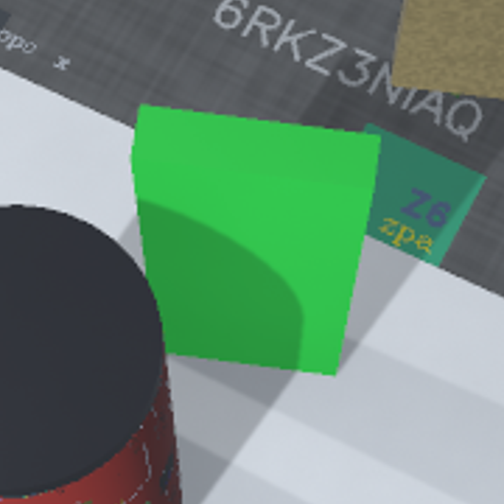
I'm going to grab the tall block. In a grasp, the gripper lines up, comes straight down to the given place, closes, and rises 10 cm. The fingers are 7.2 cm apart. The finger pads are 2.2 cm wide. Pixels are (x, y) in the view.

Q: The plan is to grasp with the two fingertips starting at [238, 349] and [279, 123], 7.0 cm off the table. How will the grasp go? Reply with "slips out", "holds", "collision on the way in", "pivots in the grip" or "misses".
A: holds
